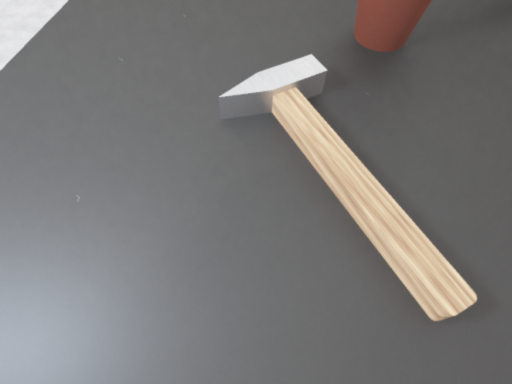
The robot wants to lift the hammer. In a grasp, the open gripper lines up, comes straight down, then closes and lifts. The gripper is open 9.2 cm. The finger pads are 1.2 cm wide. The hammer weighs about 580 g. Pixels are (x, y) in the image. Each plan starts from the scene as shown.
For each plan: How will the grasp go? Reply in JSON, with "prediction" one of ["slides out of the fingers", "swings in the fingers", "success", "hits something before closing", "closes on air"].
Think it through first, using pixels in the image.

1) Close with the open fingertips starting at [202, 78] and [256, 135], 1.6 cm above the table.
Way in: clear.
The fingers overlap it by 1.2 cm from their tips.
Width at the pads: 0.7 cm
Once gripped, the pads press on it about 15° from head-on.
Weight: about 580 g
Center of mass: [287, 96], 5.9 cm horizontally from the middle of where it's gripped
That's more twist than the pads can resist.
Answer: {"prediction": "swings in the fingers"}

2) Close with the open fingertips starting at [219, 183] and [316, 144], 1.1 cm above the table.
Way in: a finger hits the hammer at [315, 133].
Answer: {"prediction": "hits something before closing"}
